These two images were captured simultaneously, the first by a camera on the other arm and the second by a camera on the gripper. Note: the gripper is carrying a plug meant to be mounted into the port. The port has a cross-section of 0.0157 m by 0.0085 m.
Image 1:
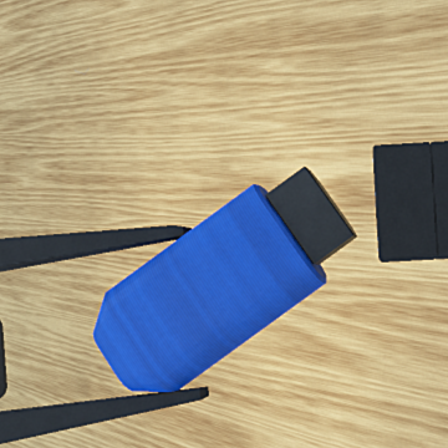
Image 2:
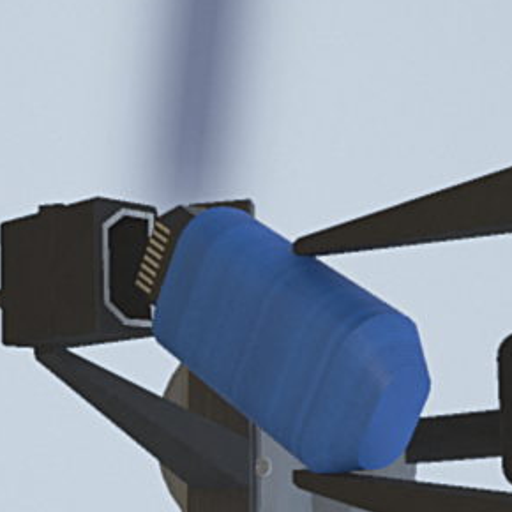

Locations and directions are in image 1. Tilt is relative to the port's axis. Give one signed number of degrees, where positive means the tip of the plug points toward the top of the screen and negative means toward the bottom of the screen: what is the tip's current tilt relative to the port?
33
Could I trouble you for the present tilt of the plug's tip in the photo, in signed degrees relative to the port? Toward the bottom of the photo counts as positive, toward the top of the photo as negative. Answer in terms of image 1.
-33°
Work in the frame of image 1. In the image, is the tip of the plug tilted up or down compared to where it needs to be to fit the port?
up
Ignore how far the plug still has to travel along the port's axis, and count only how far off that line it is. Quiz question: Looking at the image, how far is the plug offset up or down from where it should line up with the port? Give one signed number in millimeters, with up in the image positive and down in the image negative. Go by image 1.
+1.0 mm
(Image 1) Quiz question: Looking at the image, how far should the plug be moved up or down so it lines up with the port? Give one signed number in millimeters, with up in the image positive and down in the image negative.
-1.0 mm
